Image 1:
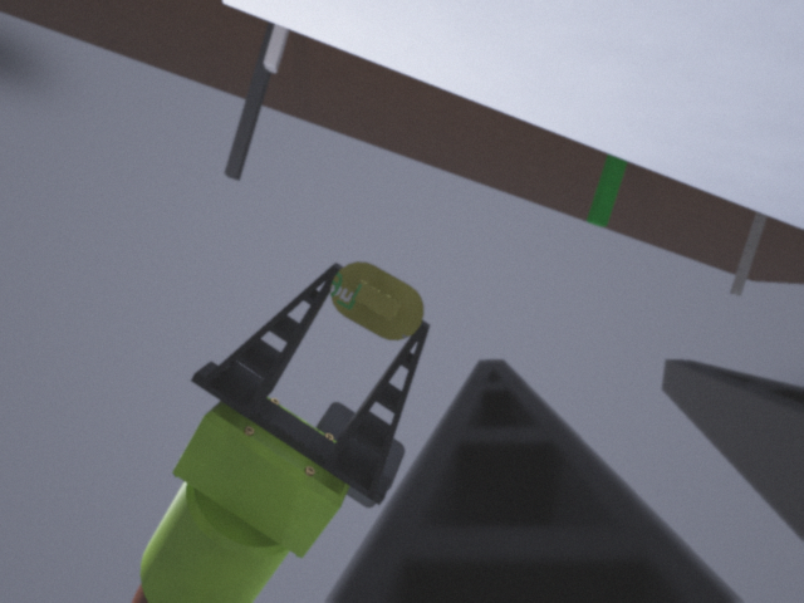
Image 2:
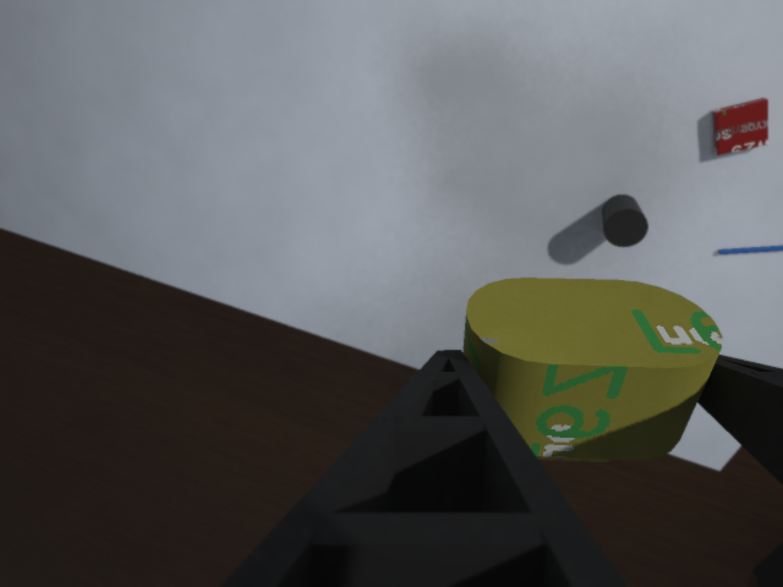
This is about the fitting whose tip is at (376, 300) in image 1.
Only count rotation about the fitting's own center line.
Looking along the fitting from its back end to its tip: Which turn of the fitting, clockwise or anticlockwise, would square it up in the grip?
anticlockwise

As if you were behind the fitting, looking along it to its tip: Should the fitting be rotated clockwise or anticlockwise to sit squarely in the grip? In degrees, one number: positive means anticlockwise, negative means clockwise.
4

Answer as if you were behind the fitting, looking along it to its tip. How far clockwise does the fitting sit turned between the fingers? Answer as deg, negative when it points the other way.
4

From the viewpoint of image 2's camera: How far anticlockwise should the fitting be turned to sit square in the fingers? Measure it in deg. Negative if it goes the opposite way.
4
